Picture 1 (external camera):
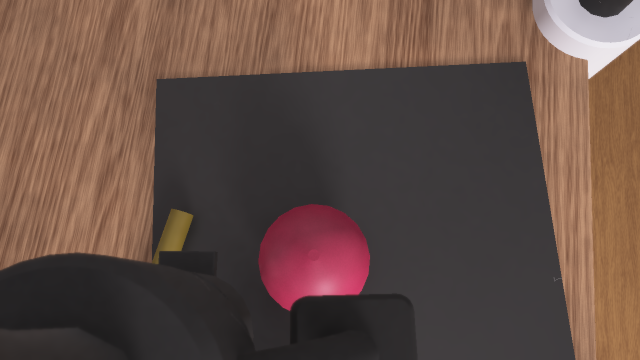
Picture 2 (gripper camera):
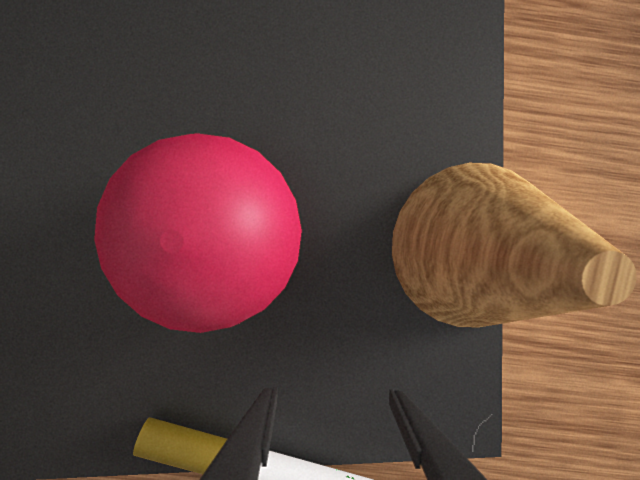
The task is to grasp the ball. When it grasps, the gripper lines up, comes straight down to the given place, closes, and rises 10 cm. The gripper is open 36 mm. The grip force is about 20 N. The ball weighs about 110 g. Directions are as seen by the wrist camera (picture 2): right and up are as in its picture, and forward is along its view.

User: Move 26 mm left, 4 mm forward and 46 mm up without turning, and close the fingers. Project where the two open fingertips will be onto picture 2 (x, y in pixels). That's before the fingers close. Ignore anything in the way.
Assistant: (200, 249) and (309, 252)

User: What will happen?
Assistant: A finger hits the ball on the way in.

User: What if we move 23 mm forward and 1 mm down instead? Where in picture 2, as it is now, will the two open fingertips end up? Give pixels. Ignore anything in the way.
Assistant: (283, 374) and (378, 376)

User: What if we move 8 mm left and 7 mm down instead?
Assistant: (251, 417) and (363, 419)

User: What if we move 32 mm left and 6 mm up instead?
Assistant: (177, 375) and (290, 377)

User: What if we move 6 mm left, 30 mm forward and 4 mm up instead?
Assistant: (271, 353) and (361, 355)

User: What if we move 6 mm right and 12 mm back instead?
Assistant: (294, 409) and (417, 412)
